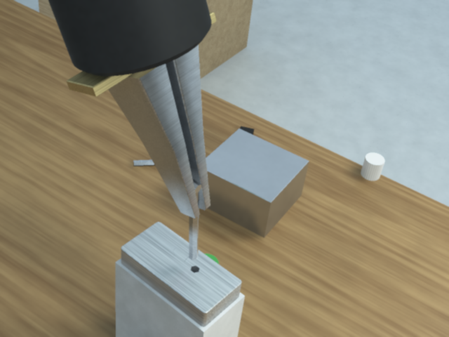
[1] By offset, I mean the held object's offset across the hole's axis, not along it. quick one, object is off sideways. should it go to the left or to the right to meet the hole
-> to the right
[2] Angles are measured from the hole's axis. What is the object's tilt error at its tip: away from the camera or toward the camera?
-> The tip is off by 7° away from the camera.
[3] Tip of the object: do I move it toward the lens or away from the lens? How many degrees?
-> Toward the lens, 7°
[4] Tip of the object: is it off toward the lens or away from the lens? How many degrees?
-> Away from the lens, 7°
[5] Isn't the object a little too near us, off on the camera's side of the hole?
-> No
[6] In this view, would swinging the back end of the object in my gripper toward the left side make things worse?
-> Yes
